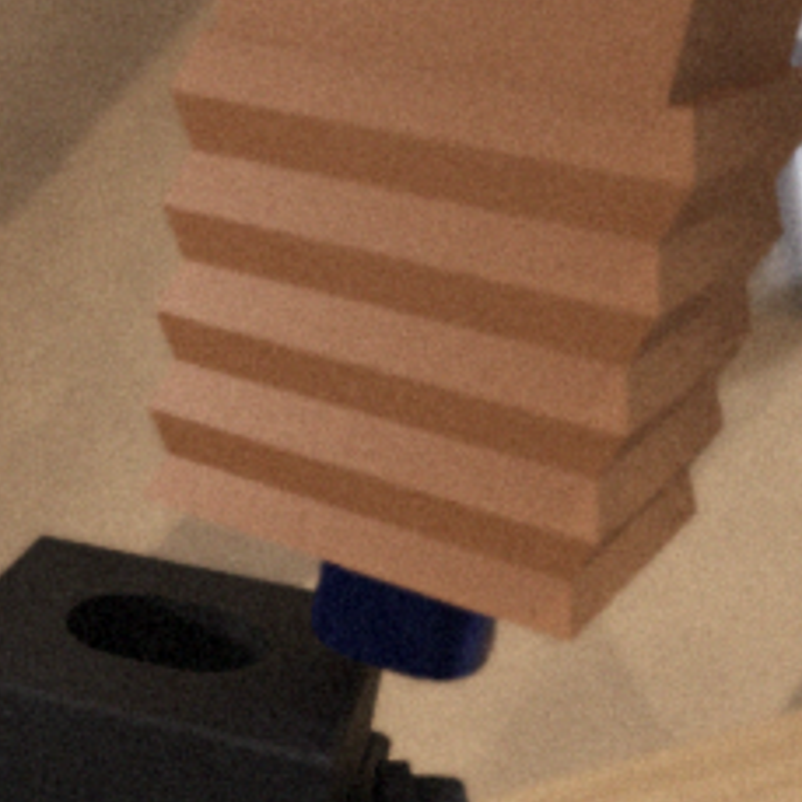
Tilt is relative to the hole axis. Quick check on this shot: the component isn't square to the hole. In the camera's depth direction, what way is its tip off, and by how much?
Away from the camera, 2.4°
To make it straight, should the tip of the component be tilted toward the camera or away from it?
The tip should be tilted 2.4° toward the camera.
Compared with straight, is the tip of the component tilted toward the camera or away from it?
The tip is tilted 2.4° away from the camera.
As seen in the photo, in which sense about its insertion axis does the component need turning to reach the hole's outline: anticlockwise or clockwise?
anticlockwise
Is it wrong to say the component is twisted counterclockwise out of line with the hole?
Yes
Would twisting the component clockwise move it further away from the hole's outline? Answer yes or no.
Yes
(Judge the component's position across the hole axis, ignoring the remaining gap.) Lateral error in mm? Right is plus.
14.1 mm
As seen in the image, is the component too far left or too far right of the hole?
Too far right
